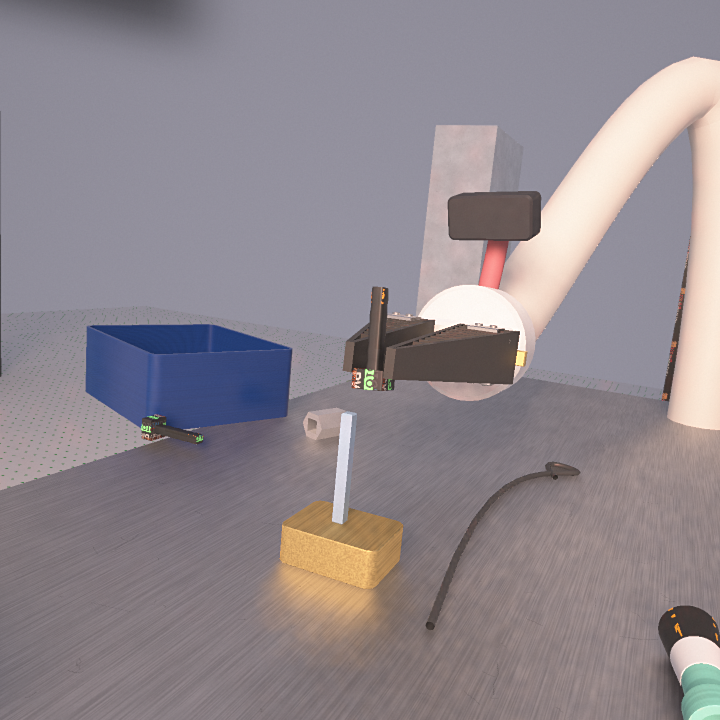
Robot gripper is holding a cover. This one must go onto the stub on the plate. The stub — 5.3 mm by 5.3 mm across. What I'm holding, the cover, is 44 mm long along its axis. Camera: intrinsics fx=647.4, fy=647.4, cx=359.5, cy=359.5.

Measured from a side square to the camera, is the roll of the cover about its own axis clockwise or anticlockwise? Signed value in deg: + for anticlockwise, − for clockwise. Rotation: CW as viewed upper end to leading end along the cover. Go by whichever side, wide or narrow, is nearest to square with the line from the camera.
-23

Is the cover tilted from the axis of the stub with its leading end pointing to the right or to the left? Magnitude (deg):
right, 1 deg

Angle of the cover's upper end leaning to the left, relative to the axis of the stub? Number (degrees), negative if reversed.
1

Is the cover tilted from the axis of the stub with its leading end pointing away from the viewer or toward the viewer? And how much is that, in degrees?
toward, 9 deg

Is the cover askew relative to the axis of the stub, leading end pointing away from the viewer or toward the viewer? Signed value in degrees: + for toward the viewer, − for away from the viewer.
9

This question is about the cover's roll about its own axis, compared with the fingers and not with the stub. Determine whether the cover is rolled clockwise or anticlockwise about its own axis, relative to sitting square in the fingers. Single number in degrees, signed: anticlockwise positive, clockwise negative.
0

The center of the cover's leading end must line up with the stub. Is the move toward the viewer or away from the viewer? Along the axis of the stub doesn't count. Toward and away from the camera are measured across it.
away

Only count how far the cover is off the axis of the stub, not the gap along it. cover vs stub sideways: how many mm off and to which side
9.2 mm, right
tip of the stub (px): (349,412)
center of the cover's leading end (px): (372,389)
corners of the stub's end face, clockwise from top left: (343,412), (347,411), (355,412), (351,414)
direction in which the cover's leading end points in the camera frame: [-0.08, 1.00, 0.01]
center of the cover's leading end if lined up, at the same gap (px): (352,385)
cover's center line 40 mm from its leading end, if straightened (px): (381,296)
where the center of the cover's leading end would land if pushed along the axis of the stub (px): (370,417)
